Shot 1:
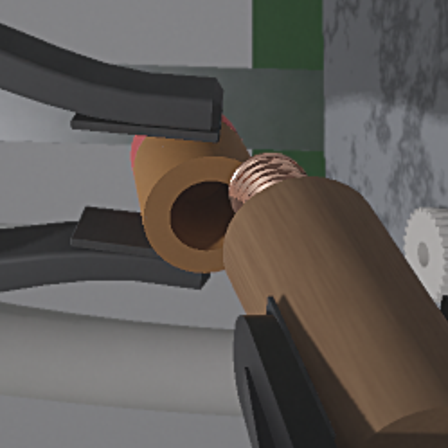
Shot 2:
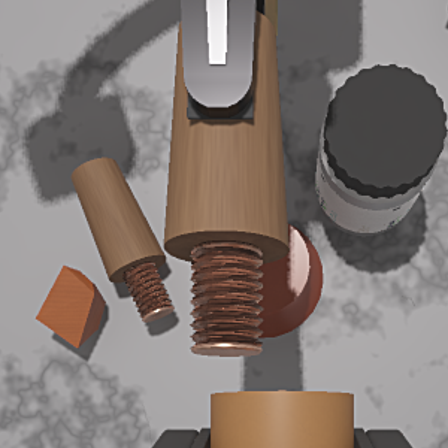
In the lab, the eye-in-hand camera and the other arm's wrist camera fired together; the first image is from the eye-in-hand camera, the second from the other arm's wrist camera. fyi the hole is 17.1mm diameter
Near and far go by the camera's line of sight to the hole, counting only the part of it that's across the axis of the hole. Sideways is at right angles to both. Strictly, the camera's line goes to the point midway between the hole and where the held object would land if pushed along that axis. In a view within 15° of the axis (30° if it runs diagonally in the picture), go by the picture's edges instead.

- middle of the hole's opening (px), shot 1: (208, 216)
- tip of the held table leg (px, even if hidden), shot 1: (266, 186)
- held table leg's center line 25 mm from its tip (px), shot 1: (306, 256)
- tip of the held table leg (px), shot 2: (226, 353)
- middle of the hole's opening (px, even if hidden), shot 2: (282, 394)
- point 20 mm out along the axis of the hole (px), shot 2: (282, 295)
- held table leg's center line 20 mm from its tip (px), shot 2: (226, 261)
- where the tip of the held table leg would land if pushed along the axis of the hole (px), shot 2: (226, 396)
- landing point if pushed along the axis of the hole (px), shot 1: (254, 165)
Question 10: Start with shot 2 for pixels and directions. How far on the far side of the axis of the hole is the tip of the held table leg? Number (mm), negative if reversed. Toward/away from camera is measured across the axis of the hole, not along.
10
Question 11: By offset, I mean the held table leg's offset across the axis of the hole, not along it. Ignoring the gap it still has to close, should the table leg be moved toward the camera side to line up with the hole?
Yes
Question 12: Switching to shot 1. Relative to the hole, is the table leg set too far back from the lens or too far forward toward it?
Too far forward toward the lens, 7 mm.
